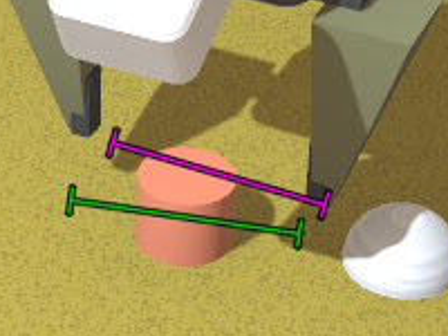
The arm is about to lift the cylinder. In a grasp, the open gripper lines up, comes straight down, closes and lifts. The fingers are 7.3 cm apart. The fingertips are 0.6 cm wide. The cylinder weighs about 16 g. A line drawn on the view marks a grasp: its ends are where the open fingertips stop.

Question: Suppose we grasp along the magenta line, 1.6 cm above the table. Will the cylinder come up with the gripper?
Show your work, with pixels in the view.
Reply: Open fingertips: (112, 142) and (324, 204)
Way in: clear.
The fingers overlap it by 0.7 cm from their tips.
They only catch its edge, so the first finger pushes it aside.
Answer: No
